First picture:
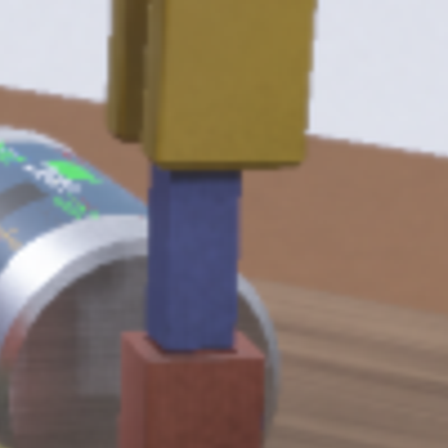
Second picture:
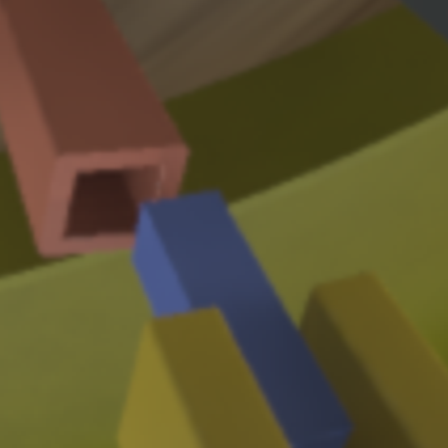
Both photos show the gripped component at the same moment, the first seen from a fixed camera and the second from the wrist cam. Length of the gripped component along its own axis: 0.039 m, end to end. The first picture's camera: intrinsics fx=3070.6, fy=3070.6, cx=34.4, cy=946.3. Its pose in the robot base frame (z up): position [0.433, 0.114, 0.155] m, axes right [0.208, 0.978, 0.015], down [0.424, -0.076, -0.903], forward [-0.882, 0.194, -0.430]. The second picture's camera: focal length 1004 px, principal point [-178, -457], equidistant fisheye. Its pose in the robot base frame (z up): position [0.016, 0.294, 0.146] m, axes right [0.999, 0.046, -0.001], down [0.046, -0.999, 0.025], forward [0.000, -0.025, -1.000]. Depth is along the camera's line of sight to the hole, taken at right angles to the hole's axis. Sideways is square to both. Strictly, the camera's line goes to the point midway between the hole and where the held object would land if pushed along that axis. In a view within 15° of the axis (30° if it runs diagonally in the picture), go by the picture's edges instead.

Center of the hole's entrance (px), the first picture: [193, 344]
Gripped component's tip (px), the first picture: [190, 341]
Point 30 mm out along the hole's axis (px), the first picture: [202, 109]
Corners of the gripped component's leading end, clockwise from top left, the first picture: [145, 334], [213, 330], [235, 348], [166, 353]
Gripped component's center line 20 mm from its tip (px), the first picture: [194, 183]
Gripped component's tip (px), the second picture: [173, 223]
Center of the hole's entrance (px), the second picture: [113, 203]
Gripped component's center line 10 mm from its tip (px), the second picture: [199, 277]
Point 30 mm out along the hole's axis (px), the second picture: [188, 383]
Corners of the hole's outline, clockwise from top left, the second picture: [76, 172], [163, 164], [147, 231], [62, 239]
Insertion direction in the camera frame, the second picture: [0.00, -0.03, 1.00]
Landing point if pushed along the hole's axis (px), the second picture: [167, 212]
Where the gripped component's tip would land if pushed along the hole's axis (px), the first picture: [189, 359]
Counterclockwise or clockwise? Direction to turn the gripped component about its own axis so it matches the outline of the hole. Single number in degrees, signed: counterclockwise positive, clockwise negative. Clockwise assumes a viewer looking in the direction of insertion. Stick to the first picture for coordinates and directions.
-3
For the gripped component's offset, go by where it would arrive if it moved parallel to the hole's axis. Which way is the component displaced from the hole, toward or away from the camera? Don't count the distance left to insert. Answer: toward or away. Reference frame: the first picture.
toward
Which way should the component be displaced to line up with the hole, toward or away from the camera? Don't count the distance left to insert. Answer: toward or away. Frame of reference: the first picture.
away
